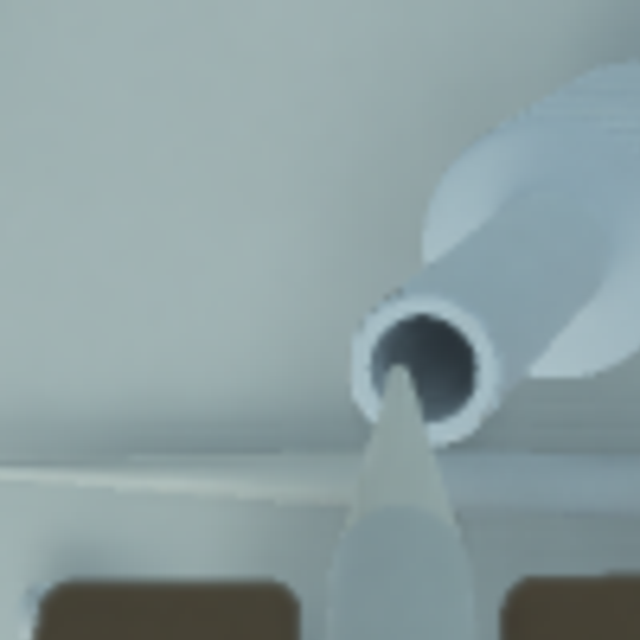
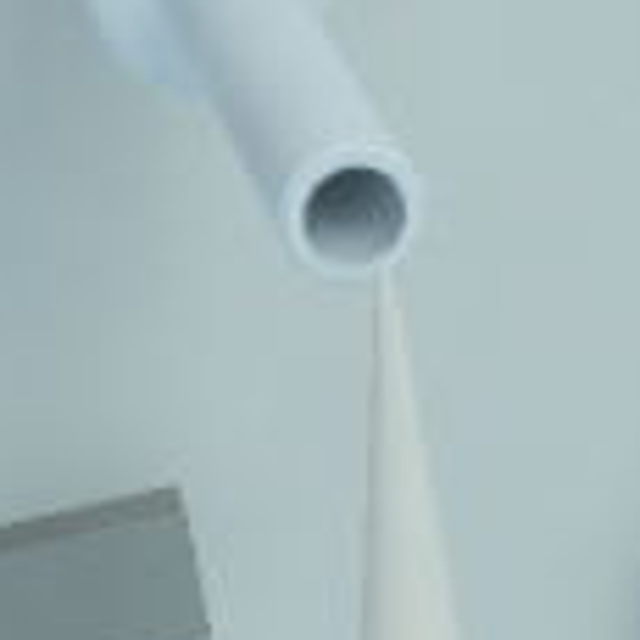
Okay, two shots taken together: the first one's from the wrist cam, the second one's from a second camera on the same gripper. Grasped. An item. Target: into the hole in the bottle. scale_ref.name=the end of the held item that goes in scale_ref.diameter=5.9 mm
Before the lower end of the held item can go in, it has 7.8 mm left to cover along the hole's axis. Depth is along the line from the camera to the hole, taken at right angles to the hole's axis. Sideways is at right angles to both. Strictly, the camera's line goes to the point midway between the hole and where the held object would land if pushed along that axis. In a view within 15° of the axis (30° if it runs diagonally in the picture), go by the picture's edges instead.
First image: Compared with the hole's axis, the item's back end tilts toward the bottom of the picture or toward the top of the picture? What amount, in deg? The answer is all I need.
1° up
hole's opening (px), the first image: (423, 369)
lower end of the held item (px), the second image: (384, 277)

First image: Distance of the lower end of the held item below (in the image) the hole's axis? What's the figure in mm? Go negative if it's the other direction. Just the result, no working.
-1

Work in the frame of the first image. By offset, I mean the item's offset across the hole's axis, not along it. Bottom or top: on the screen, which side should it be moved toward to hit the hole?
bottom
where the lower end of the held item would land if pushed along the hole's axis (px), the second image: (358, 232)
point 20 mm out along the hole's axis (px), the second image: (426, 339)
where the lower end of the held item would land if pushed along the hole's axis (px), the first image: (423, 351)
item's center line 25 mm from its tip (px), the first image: (399, 456)
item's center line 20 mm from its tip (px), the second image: (395, 430)

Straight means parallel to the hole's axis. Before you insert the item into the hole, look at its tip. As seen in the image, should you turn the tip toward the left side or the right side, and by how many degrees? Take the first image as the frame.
The right side, 12 degrees

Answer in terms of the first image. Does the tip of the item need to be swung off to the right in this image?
Yes.
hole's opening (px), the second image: (354, 216)
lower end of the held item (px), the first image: (399, 374)
